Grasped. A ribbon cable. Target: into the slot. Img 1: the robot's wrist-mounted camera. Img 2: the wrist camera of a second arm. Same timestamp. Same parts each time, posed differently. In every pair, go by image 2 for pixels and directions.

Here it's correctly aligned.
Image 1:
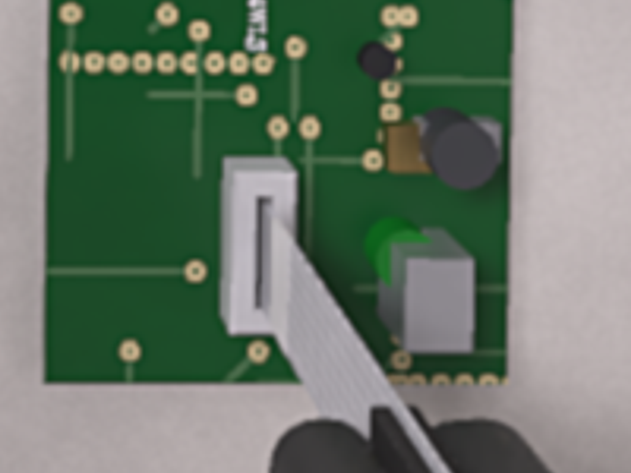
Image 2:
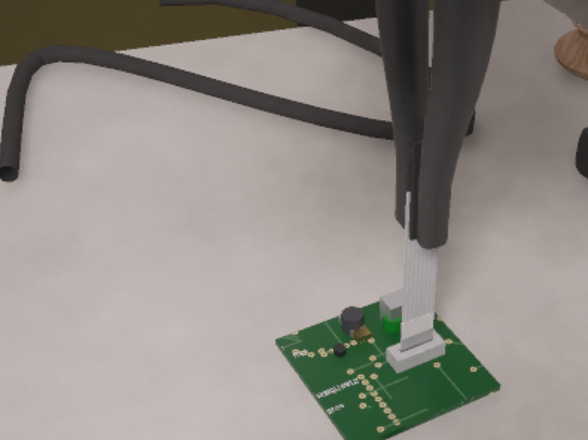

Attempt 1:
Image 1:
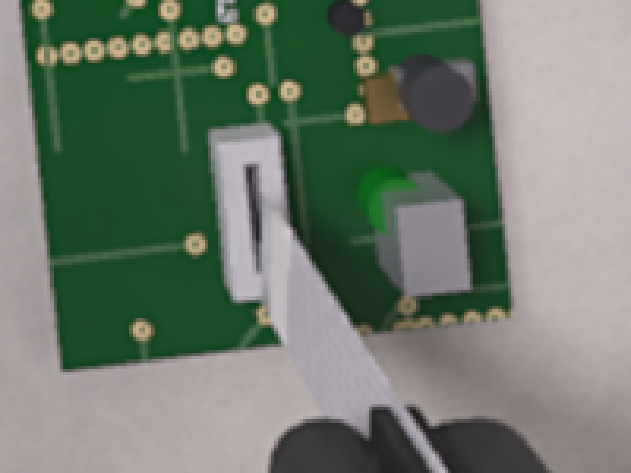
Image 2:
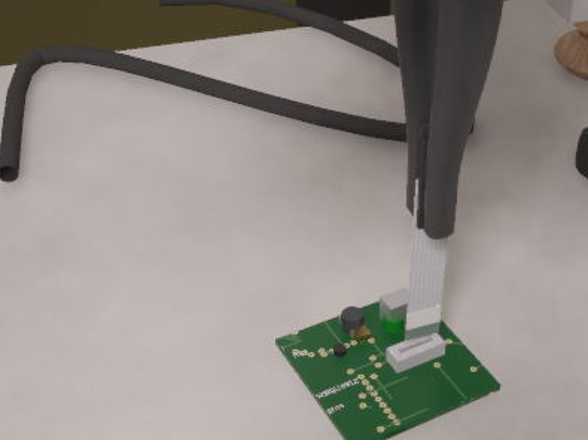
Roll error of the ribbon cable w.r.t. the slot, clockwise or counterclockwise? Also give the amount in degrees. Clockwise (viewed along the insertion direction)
clockwise, 7 deg
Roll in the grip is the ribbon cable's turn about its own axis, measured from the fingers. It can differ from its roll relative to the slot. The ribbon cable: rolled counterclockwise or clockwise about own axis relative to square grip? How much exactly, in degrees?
0 deg
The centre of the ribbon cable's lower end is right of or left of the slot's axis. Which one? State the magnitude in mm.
right, 1.4 mm
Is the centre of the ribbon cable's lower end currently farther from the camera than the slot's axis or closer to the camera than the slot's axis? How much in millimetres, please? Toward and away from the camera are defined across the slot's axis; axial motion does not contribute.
farther, 0.7 mm
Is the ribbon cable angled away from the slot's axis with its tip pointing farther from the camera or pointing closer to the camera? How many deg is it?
closer, 1 deg

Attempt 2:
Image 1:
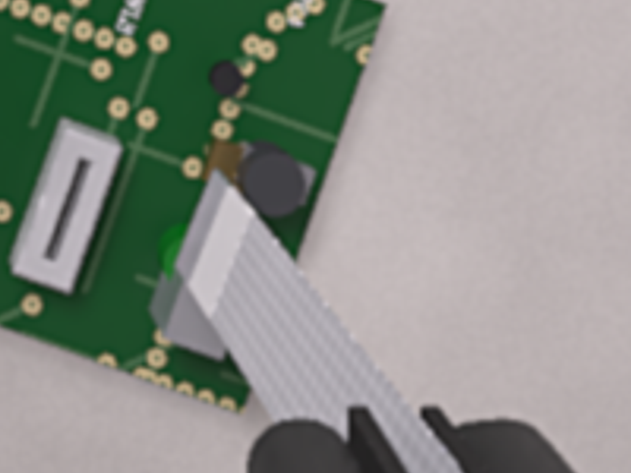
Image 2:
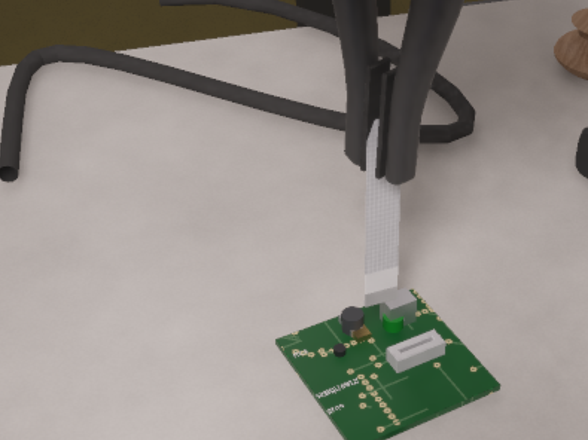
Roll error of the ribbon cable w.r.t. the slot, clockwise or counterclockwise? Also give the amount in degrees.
0 deg
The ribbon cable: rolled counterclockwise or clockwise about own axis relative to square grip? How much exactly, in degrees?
clockwise, 21 deg
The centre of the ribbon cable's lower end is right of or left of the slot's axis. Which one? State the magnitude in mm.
left, 10.2 mm
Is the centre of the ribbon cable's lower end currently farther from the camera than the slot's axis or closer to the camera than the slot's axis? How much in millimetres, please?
farther, 5.1 mm
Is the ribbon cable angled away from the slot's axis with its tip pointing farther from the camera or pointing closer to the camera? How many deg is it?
closer, 11 deg
